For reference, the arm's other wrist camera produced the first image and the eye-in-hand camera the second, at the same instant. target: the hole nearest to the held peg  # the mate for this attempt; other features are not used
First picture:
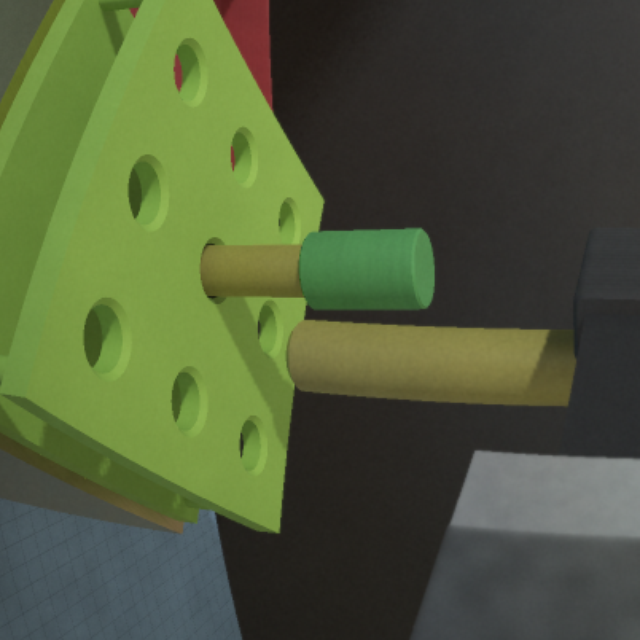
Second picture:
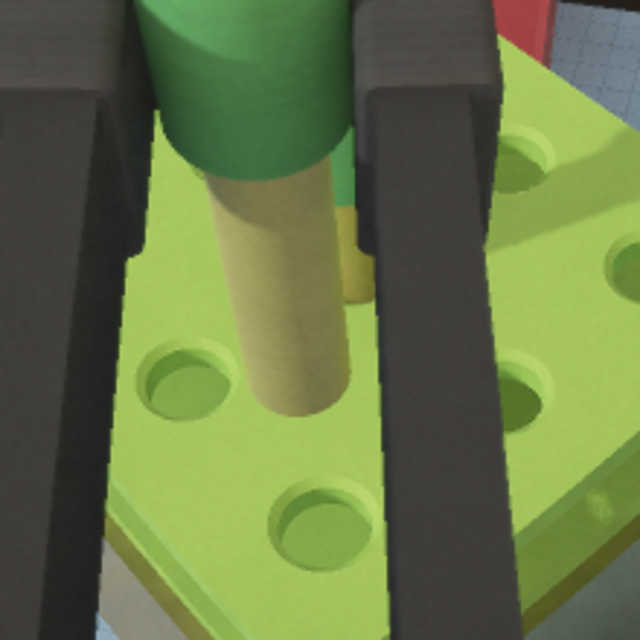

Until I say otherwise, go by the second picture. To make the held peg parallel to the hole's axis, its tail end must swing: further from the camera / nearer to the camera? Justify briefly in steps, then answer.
If it were straight, the held peg would be seen about 33° from end-on
It's seen about 29° from end-on
Its tail end leans 33 - 29 = 4° nearer to the camera, so its leading end points further from the camera
Answer: further
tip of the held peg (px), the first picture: [299, 354]
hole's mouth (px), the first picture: [108, 339]
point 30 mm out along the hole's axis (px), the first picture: [258, 347]
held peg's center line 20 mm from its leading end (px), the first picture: [422, 363]
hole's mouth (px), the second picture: [324, 522]
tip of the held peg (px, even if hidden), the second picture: [299, 376]
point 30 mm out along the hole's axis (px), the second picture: [300, 405]
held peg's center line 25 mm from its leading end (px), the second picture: [279, 250]
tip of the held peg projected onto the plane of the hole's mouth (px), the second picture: [329, 528]
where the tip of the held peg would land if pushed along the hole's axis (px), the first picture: [107, 344]
